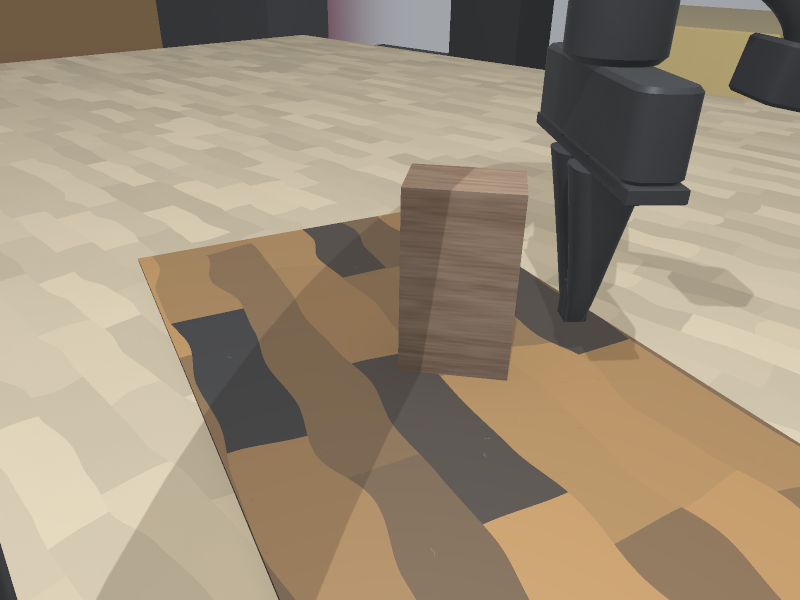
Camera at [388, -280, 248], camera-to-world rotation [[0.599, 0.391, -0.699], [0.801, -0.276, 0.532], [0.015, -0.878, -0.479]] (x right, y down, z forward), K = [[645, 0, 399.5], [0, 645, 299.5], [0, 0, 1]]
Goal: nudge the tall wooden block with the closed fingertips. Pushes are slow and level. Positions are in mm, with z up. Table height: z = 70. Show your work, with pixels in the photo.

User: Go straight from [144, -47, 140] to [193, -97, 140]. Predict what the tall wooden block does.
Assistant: Center of mass: [460, 273]
Path: [471, 179] to [462, 227]
The push is 70 mm up, and the edge of the base is 17 mm past the center of mass.
Tipping takes table friction over about 0.2, and most tables have more.
Answer: It starts to tip over.
